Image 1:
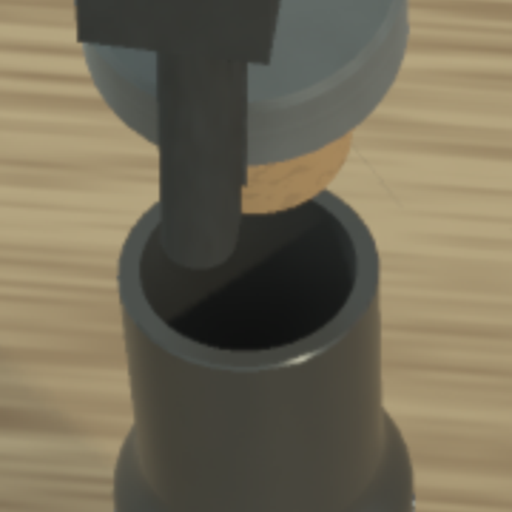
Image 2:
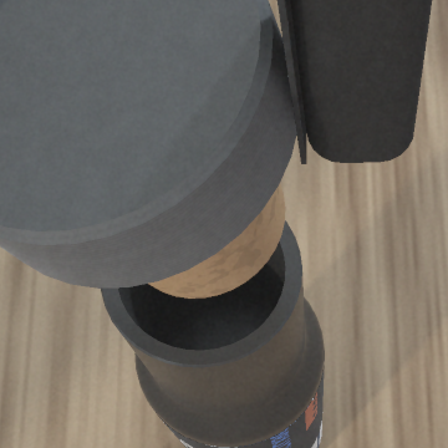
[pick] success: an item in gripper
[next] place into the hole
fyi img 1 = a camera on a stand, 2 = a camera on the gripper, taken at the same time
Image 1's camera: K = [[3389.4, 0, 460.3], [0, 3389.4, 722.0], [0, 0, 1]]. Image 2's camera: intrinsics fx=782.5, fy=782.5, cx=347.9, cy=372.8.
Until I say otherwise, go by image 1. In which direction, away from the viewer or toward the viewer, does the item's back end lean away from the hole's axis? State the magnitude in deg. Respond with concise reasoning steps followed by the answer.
Bottom at [257, 129]
10 mm back along its center line: [252, 88]
If it were straight, that would be at [253, 75]
The difference has a component of 11.6 px toward the viewer
At about 5.74 px/mm, that's 11.6 / 5.74 = 2.0 mm
Its back end leans asin(2.0 / 10) = 12° that way, so its bottom points away from the viewer
So: 12 degrees toward
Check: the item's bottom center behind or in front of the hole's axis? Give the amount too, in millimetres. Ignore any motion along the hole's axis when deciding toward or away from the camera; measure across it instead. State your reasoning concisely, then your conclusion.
Image 1: bottom at [257, 129], hole at [248, 267]
Image 2: bottom at [203, 218], hole at [201, 270]
Let g be the gap along the axis, d the offset away from image 1's camera, and s the offset to the right in image 1
s ≈ 2.4 mm
In image 1 it looks 17.6 mm out along the axis: 0.66 g + 0.75 d = 17.6
In image 2 it looks 2.7 mm across the axis (right is positive): 0.99 d - 0.15 s = 2.7
Solving: g = 23.2 mm, d = 3.1 mm
So: 3.1 mm behind
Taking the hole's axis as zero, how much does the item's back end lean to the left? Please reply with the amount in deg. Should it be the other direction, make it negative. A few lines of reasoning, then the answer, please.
Bottom at [257, 129]
10 mm back along its center line: [252, 88]
If it were straight, that would be at [253, 75]
The difference has a component of 2.1 px to the left
At about 7.86 px/mm, that's 2.1 / 7.86 = 0.3 mm
Its back end leans asin(0.3 / 10) = 2° that way, so its bottom points to the right
So: 2
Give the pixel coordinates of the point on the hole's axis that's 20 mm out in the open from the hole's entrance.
[241, 165]
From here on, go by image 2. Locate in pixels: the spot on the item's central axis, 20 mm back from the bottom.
[147, 147]
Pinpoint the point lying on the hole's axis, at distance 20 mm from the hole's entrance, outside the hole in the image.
[182, 217]
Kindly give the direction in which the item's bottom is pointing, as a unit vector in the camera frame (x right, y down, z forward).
[0.16, 0.25, 0.95]
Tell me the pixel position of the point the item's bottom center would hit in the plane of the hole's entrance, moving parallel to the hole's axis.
[221, 279]
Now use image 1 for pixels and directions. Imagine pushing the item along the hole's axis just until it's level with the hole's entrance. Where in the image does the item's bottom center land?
[264, 248]
